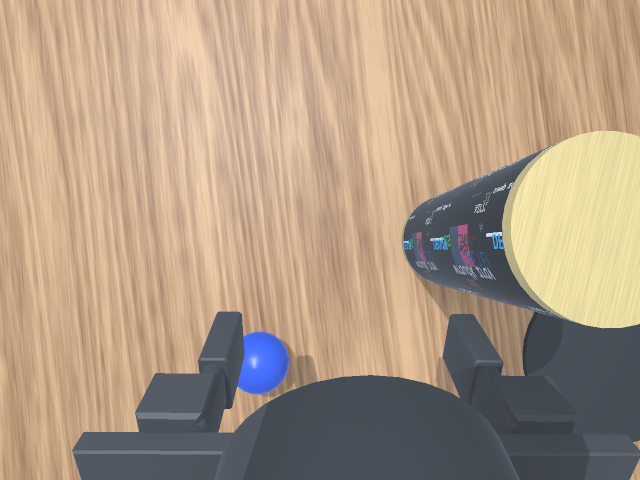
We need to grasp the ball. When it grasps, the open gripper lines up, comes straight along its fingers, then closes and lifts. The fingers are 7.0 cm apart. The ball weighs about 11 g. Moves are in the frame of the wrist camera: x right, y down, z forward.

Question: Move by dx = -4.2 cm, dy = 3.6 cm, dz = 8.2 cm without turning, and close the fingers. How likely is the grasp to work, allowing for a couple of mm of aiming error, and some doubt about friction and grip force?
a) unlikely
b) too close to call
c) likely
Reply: c

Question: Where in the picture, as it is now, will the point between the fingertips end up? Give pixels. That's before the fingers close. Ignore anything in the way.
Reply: [258, 365]
